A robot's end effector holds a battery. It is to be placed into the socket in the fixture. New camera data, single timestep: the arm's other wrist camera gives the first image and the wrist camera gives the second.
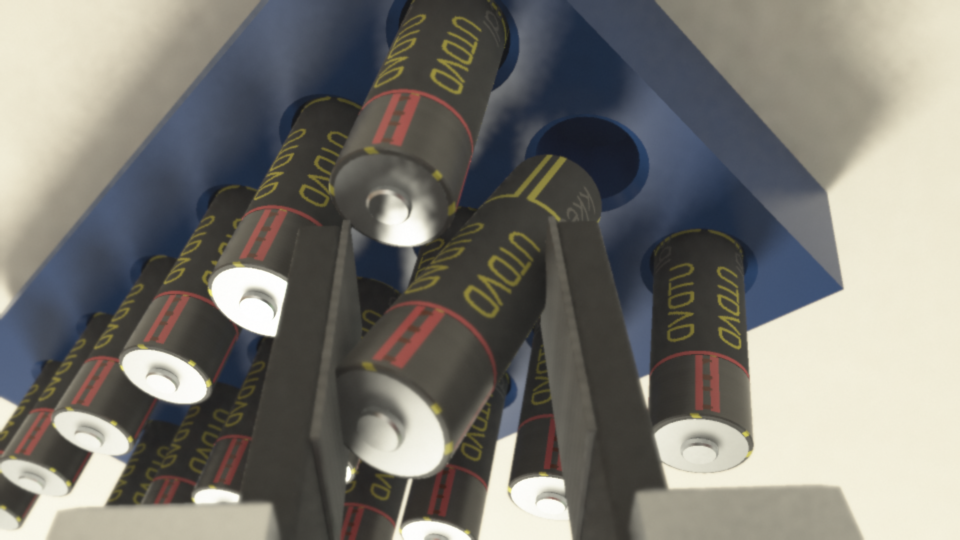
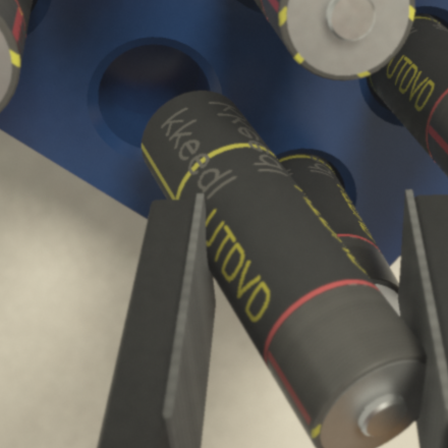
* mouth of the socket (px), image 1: [586, 166]
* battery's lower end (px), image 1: [553, 200]
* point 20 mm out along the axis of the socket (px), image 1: [573, 257]
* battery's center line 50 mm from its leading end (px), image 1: [383, 425]
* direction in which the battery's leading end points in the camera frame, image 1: [0.39, -0.51, 0.77]
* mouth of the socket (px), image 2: [156, 102]
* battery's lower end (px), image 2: [192, 136]
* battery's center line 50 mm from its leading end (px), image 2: [379, 410]
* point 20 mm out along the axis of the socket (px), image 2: [168, 160]
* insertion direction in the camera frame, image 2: [-0.25, -0.50, 0.83]
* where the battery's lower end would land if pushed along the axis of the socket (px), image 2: [184, 108]
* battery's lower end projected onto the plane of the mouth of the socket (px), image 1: [561, 156]
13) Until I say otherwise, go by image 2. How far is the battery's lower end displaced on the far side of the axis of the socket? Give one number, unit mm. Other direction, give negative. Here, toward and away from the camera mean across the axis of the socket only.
2
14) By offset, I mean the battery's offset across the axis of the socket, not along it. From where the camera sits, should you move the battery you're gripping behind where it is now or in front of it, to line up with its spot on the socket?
In front
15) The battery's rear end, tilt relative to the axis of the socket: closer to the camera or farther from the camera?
farther
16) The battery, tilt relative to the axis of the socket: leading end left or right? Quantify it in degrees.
left, 12°
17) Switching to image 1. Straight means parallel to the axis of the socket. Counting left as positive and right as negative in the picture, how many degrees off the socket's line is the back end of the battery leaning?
14°
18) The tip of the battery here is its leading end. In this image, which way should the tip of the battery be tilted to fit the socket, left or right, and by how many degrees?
Left, 14 degrees
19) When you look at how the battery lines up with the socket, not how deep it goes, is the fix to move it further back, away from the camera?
Yes
